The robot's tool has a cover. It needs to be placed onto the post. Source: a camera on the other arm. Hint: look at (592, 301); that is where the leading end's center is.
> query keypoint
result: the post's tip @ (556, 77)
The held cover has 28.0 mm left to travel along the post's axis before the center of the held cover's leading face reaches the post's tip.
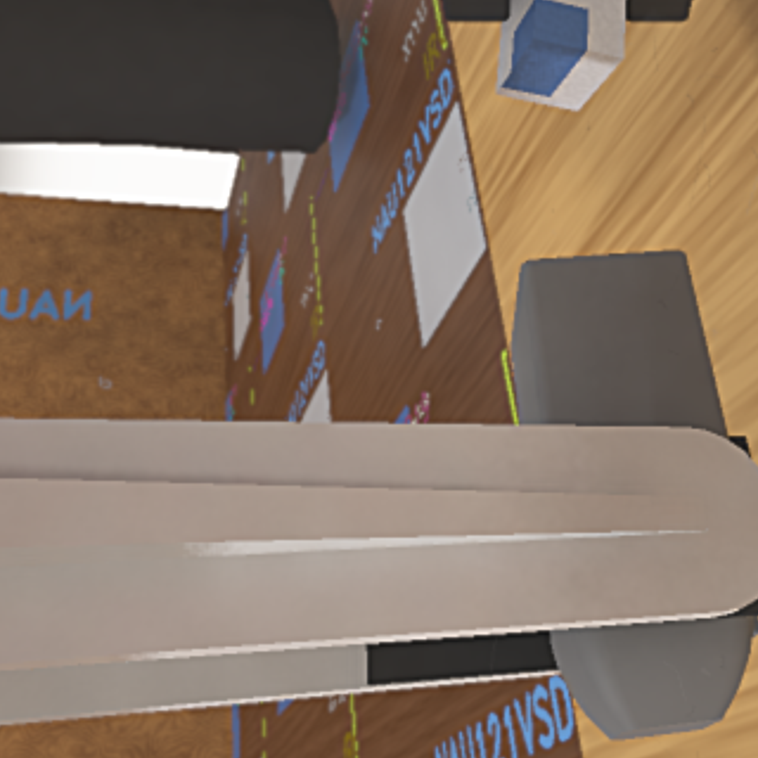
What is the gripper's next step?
Swing the cover's rear end 10° left and 12° away from the camera, pivoting on its leading end. Twist it 14° clockwise, as seen from its rear end. Move the cover 6 mm left and 3 mm toward the camera. Then push it straight on.

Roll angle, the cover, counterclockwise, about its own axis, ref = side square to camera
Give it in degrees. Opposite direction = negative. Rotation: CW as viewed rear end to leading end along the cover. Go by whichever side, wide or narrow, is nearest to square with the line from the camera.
-11

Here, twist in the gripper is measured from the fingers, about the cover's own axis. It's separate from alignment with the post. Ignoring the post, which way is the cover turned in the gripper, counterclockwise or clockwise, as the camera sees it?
It's turned counterclockwise in the gripper.

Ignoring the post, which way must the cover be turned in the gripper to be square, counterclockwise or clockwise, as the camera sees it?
It must be turned clockwise in the gripper.
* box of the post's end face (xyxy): [495, 38, 623, 110]
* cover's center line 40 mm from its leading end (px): (654, 666)
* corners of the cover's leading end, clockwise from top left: (520, 258), (688, 247), (652, 337), (509, 348)
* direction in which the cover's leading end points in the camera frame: [-0.11, -0.84, 0.53]
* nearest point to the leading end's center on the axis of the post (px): (544, 292)
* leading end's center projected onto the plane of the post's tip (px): (601, 90)
